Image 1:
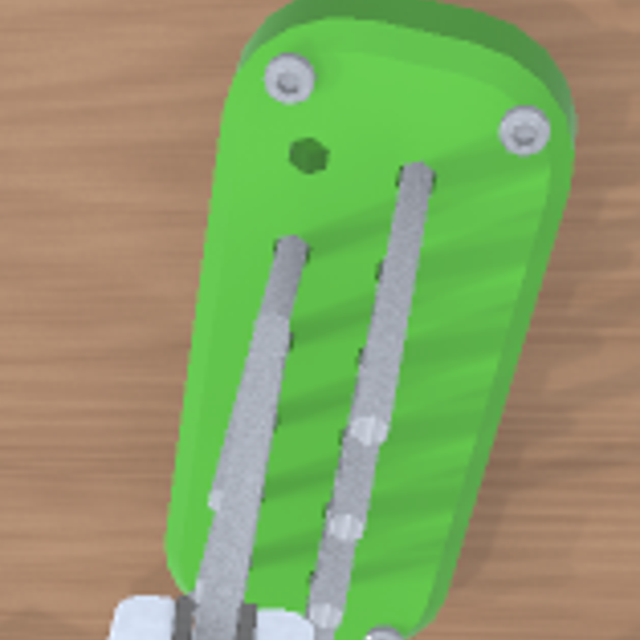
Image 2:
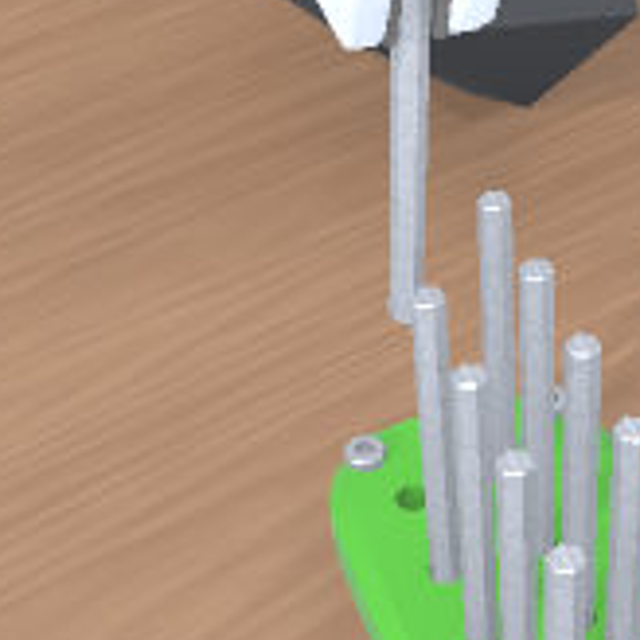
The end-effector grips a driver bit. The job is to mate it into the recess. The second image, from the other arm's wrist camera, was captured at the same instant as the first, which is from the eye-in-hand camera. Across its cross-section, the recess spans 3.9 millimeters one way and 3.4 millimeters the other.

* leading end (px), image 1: (273, 326)
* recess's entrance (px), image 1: (308, 156)
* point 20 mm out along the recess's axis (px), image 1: (273, 286)
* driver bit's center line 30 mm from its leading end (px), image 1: (219, 616)
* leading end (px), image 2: (406, 314)
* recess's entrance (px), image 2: (412, 498)
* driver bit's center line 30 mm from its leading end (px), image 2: (410, 48)
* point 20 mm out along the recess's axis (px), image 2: (400, 353)
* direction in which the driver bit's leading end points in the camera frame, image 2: [-0.06, 0.62, 0.78]
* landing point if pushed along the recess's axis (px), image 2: (420, 497)
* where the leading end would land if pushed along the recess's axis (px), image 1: (316, 160)
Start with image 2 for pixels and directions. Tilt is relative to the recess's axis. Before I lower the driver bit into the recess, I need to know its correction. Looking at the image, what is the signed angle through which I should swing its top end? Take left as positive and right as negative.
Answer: 3.6°
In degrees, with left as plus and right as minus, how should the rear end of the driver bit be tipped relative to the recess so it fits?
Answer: +3.6°
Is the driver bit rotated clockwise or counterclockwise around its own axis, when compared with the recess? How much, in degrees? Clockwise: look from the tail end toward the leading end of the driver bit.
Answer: Can't tell exactly from this view: somewhere between 13.0 degrees clockwise and 18.0 degrees counterclockwise. I'd look again from closer, or from another side.
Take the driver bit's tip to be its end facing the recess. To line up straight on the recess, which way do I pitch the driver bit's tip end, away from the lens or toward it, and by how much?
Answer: Toward the lens, 3.6°
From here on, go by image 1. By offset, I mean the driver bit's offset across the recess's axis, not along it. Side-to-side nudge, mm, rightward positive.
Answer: -1 mm
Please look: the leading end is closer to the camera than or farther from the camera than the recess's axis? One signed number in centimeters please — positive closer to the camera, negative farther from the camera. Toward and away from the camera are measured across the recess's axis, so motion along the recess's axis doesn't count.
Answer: 0.0
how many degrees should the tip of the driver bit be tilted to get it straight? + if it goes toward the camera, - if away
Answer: -4.2°
